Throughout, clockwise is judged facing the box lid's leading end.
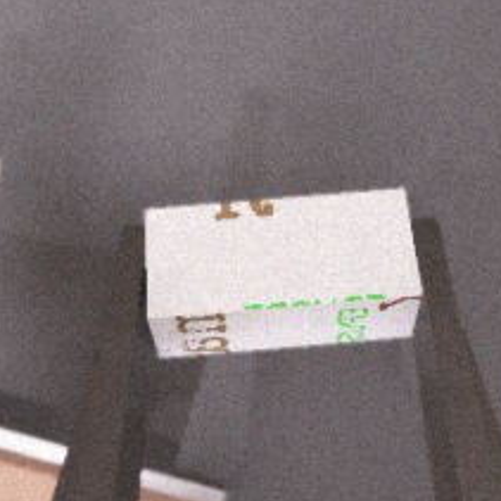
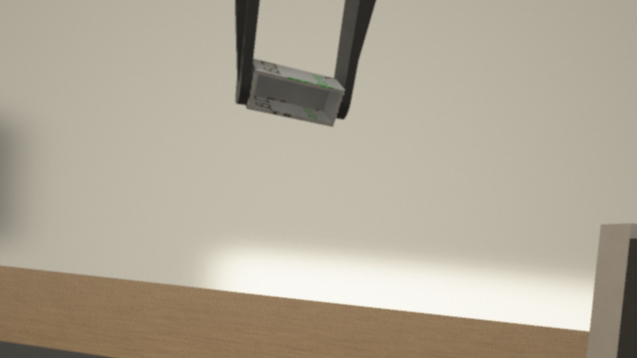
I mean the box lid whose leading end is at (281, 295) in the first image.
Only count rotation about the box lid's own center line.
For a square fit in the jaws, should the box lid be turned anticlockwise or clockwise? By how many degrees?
4° anticlockwise
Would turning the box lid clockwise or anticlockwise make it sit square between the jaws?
anticlockwise
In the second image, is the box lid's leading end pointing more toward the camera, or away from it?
toward
